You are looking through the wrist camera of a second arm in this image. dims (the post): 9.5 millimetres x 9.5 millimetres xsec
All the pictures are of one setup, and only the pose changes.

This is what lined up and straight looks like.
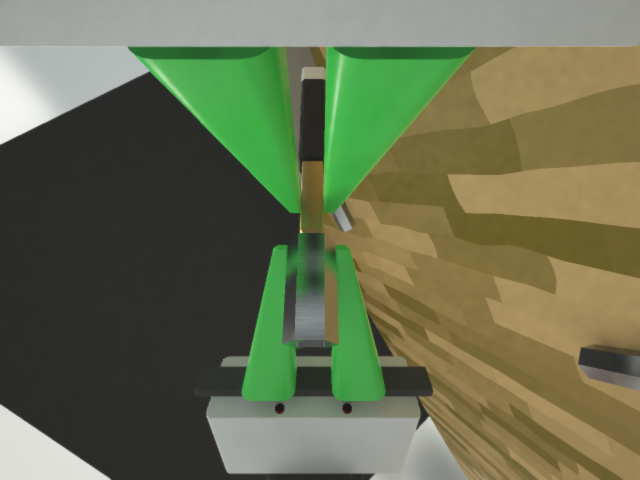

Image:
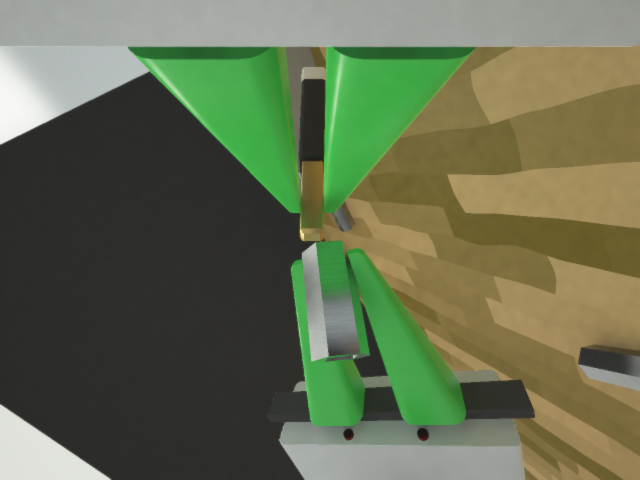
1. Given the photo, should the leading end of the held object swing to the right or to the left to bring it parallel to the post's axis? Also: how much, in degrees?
6 degrees right
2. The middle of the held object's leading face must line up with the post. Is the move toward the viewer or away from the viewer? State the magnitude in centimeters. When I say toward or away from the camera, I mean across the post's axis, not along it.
0.27 cm away
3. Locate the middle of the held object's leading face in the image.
x=326, y=250
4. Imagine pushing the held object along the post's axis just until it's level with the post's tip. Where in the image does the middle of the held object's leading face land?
x=326, y=234
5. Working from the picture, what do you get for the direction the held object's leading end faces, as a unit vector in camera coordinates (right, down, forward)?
[-0.11, -0.88, 0.46]

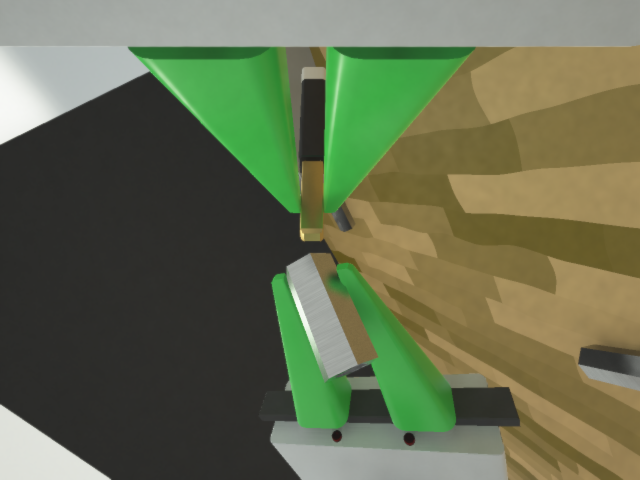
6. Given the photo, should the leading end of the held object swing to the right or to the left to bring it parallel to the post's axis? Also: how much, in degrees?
22 degrees right
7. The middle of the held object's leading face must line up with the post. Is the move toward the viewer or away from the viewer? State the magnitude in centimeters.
0.34 cm away
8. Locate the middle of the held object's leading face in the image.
x=307, y=265
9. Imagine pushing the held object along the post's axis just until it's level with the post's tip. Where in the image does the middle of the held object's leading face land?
x=308, y=233
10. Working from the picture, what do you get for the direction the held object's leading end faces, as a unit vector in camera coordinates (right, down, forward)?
[-0.37, -0.81, 0.46]

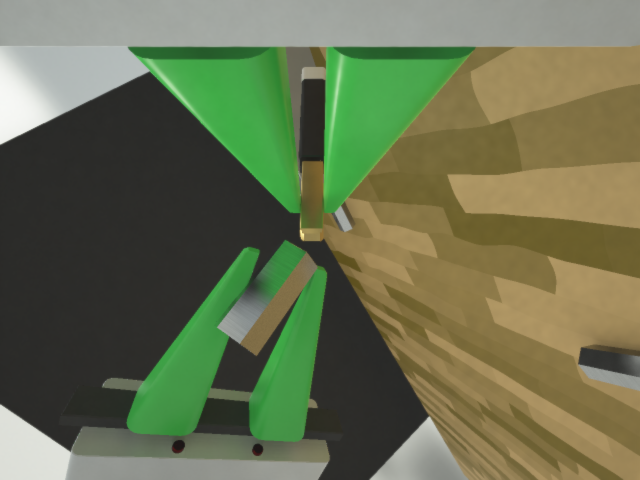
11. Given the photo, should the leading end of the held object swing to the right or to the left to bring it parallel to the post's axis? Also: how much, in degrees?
32 degrees left
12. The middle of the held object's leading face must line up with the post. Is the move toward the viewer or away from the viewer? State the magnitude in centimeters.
0.30 cm toward
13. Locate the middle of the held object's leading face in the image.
x=297, y=255
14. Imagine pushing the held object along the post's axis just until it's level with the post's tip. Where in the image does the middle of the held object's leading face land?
x=298, y=240
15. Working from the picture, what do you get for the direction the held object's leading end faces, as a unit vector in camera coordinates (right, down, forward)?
[0.54, -0.74, 0.40]

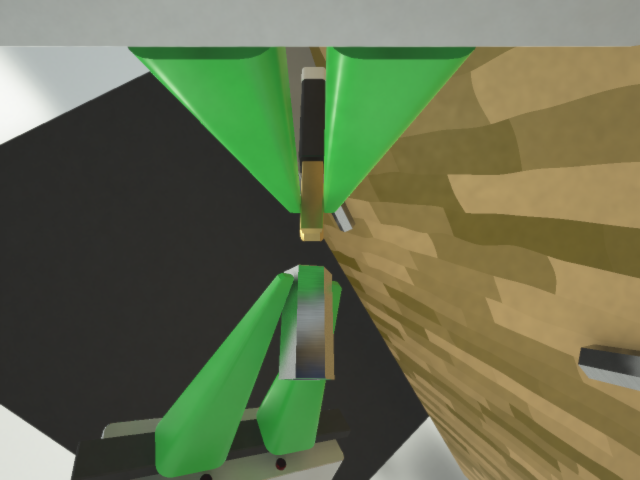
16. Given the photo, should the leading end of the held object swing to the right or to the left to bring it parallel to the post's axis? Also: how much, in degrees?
0 degrees
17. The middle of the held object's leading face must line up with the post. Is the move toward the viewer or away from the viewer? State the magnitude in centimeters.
0.62 cm toward
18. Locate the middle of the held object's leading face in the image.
x=308, y=272
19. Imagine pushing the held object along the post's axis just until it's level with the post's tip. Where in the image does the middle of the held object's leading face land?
x=308, y=244
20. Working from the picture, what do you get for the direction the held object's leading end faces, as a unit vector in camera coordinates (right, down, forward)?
[-0.01, -0.90, 0.44]
